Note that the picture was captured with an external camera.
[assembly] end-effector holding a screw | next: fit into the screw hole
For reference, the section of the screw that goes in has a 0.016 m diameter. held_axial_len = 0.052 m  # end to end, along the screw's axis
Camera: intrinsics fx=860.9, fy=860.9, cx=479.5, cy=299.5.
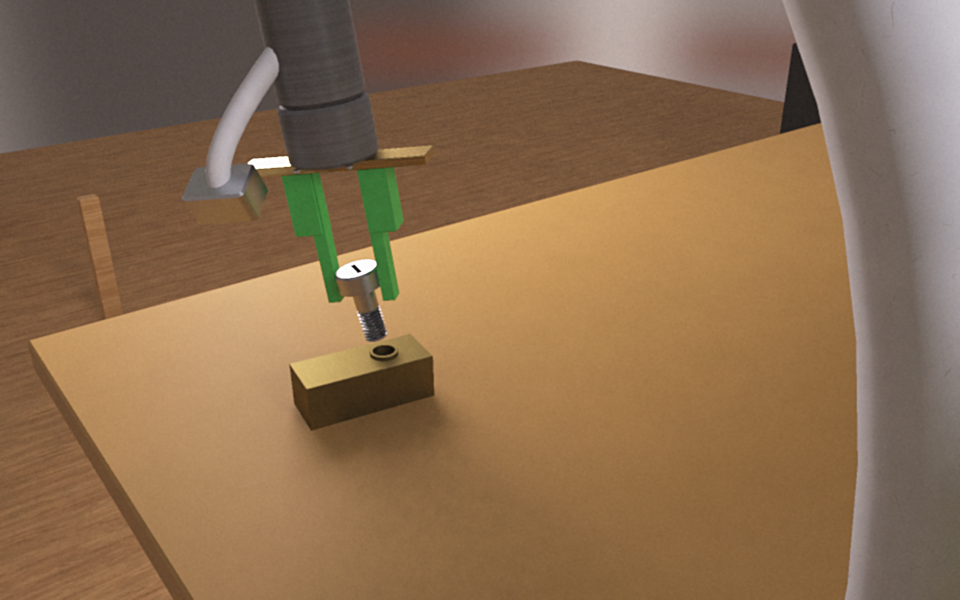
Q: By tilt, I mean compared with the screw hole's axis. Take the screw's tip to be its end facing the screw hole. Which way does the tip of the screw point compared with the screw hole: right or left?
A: Right

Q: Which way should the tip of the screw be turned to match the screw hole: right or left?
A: Left

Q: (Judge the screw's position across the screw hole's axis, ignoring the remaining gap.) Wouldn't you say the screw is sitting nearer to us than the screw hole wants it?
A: Yes

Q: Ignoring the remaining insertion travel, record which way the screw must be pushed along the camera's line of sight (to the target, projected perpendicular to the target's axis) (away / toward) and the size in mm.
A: Away, 3.6 mm

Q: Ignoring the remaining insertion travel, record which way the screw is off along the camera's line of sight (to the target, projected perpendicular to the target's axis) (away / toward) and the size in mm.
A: Toward, 3.6 mm

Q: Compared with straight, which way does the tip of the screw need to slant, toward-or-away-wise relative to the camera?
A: Away from the camera

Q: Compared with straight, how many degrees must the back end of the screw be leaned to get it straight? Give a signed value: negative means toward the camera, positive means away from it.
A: -3°

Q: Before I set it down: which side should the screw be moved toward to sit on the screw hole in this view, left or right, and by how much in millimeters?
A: Right, 4.2 millimeters
